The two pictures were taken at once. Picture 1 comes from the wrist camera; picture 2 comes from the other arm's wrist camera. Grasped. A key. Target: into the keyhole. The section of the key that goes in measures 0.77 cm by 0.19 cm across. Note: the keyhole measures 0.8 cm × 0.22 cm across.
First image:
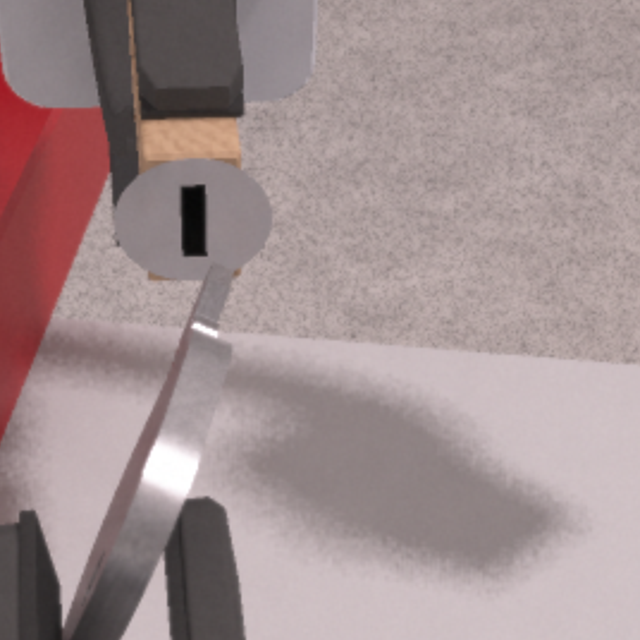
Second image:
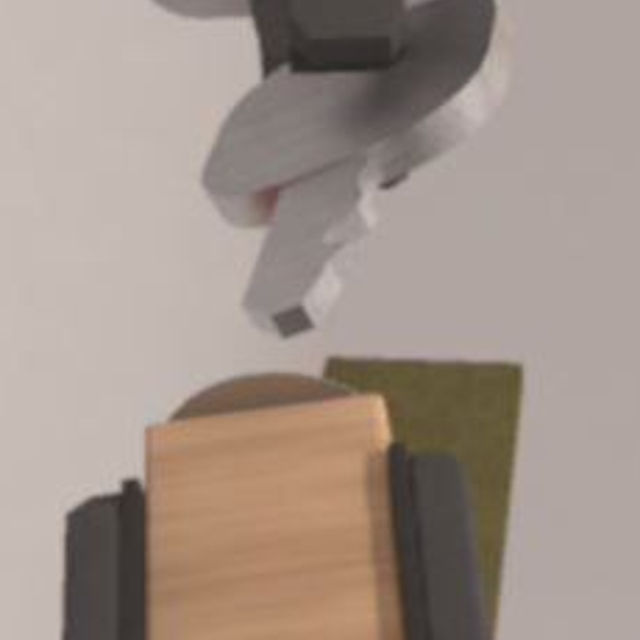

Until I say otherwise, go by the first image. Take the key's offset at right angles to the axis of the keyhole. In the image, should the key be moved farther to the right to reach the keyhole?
No
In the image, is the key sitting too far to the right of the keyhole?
Yes
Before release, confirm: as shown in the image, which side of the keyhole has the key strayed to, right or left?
Right
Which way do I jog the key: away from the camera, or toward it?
away
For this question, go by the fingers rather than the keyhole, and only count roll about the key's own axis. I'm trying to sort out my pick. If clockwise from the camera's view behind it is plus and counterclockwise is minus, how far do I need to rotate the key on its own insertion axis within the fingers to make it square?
-29°
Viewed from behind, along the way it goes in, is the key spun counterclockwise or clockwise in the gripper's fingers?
clockwise
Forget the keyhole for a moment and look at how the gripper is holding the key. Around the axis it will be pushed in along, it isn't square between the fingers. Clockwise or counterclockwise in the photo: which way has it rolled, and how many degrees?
clockwise, 29 degrees
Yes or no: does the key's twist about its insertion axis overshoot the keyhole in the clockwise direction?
Yes
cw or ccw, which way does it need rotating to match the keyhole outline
ccw
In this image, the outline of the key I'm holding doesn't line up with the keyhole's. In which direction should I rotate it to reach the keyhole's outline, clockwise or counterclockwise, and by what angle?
Counterclockwise, 21°.
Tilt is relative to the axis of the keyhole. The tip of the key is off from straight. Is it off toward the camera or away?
away
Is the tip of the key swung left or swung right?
It's swung right.
